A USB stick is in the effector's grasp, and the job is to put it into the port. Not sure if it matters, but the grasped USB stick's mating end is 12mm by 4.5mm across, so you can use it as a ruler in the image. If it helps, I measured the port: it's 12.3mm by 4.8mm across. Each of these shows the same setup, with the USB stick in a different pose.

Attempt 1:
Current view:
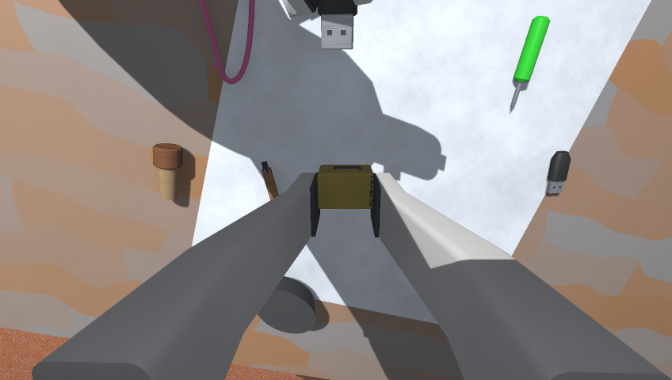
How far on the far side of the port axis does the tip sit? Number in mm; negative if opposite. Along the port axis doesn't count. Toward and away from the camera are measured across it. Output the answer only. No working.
0
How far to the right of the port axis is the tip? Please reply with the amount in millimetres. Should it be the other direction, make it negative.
-4
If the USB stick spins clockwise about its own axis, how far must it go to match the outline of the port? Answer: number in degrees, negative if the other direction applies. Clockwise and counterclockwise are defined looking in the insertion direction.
-8

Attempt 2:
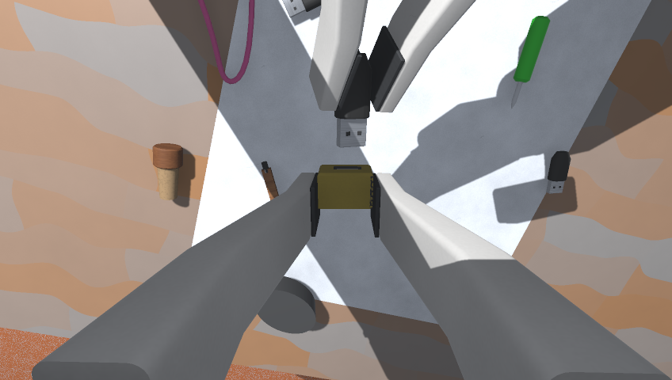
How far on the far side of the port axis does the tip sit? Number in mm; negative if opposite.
-1
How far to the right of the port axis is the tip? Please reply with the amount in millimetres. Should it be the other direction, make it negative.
1
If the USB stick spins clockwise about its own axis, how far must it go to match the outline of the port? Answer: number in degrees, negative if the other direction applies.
24
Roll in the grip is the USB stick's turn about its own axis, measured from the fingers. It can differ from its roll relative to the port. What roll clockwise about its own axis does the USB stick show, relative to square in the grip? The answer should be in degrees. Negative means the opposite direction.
0
